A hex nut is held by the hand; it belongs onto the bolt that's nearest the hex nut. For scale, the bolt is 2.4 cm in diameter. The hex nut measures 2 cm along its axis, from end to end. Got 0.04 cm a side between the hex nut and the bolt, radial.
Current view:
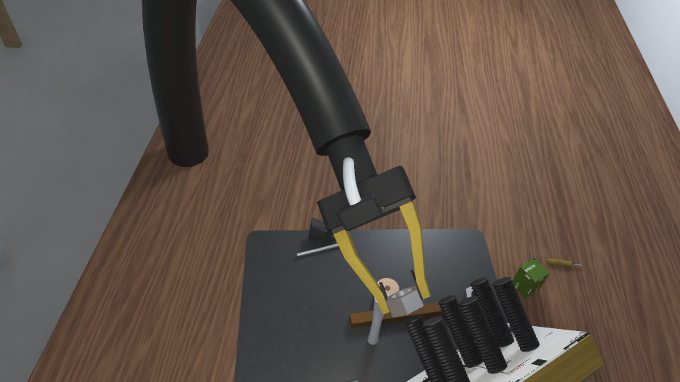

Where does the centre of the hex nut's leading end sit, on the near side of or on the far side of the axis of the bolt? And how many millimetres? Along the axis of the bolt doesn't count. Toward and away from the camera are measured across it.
Unclear from this view: probably between 13.0 mm to the near side and 6.0 mm to the far side. I'd look again from closer, or from another side.
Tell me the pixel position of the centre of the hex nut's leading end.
(408,309)
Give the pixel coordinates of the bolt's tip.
(412,318)
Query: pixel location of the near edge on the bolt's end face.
(413,320)
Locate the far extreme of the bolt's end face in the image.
(411,316)
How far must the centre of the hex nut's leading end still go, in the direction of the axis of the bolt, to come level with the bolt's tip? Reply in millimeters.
11.6 mm
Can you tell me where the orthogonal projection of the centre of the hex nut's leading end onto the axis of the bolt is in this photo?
(408,309)
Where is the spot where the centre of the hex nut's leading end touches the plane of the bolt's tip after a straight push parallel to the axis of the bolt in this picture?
(412,318)
